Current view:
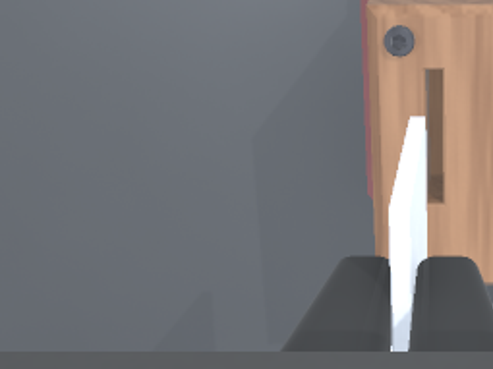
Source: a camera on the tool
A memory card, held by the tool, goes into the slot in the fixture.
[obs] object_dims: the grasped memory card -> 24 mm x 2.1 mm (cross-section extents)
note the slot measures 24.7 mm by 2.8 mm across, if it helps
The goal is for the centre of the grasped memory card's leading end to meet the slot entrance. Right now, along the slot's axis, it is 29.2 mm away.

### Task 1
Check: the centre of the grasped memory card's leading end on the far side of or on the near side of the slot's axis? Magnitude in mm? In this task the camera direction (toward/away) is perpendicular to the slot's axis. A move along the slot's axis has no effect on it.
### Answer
2.4 mm to the near side
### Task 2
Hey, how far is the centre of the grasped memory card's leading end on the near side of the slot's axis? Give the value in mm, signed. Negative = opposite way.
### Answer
2.4
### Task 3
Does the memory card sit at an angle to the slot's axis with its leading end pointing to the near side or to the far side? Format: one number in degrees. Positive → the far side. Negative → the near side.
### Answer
3
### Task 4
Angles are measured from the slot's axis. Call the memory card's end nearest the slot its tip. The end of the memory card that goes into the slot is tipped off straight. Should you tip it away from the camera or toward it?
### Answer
toward
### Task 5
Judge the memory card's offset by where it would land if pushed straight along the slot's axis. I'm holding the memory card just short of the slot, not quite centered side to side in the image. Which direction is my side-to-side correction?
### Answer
Rightward.
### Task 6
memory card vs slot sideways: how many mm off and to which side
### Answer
1.4 mm, left
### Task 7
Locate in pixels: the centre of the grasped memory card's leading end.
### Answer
(419, 199)
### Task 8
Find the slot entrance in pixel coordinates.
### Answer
(434, 139)
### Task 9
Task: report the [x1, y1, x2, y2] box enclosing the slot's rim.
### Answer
[425, 70, 443, 204]
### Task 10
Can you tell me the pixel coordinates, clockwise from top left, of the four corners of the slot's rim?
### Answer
(425, 70), (442, 70), (443, 204), (427, 204)
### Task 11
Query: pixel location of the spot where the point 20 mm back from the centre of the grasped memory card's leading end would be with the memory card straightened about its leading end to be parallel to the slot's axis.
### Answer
(410, 273)
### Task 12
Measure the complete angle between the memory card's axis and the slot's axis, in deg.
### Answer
3
